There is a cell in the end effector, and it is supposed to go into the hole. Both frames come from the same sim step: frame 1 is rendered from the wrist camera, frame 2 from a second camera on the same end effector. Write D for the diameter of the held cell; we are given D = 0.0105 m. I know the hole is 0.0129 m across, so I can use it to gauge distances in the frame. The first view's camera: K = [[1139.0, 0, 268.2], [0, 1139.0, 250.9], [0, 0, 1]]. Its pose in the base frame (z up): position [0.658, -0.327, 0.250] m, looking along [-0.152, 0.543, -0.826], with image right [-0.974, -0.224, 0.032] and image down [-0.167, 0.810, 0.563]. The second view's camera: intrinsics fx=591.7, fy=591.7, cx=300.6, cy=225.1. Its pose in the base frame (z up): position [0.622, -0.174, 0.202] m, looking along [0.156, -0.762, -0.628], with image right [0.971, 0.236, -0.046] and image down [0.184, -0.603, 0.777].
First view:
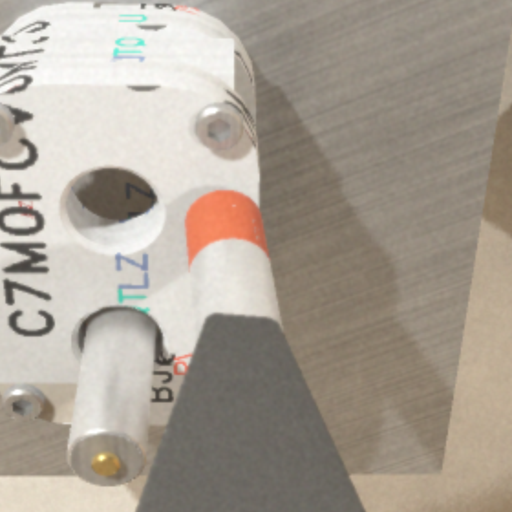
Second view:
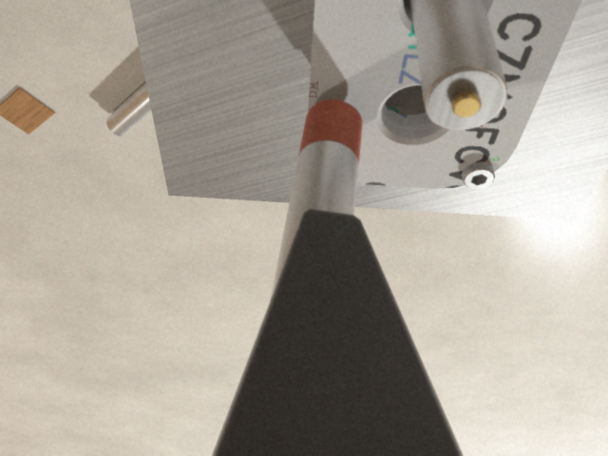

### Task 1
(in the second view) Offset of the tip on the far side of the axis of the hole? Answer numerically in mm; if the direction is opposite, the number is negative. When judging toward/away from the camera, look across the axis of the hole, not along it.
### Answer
-2.3
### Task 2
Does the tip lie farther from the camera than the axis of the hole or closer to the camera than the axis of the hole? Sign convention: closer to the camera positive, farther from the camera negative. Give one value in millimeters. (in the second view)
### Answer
2.3
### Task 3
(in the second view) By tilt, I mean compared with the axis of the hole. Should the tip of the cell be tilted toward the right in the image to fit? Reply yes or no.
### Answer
no
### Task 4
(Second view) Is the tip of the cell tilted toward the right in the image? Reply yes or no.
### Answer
yes
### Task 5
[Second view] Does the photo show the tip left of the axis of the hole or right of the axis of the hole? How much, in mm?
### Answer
Left, 15.1 mm
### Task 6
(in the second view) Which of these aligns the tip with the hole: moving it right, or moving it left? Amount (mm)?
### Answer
Right, 15.1 mm
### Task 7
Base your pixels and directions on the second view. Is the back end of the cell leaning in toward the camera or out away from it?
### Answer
toward
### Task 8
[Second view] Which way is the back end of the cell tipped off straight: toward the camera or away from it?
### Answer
The back end is tipped toward the camera.
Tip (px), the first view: (223, 220)
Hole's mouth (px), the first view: (112, 211)
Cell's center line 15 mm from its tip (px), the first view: (232, 288)
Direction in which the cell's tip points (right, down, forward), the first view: [-0.11, -0.59, 0.80]
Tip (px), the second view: (334, 121)
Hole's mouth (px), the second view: (416, 116)
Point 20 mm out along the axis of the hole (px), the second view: (425, 196)
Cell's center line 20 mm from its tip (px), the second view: (322, 199)
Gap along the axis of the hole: 2.6 mm
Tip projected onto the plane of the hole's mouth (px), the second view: (334, 112)
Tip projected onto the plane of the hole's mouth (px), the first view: (223, 210)
